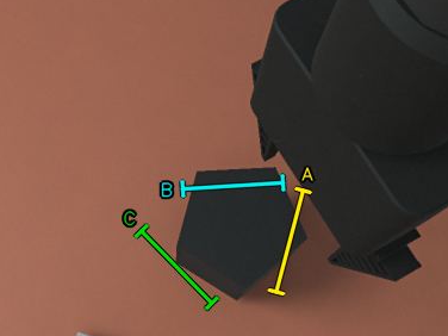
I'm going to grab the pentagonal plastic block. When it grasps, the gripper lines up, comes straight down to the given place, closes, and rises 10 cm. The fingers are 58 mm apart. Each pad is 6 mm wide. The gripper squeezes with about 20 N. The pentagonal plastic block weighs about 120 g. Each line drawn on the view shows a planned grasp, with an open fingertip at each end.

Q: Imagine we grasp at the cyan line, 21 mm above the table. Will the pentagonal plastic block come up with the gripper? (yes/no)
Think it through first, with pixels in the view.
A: Open fingertips: (182, 188) and (282, 182)
Way in: clear.
The fingers overlap it by 19 mm from their tips.
Width at the pads: 46 mm
Once gripped, the pads press on it about 20° from head-on.
Weight: about 120 g
Center of mass: (235, 231), 29 mm horizontally from the middle of where it's gripped
The pads can hold that.
Answer: yes
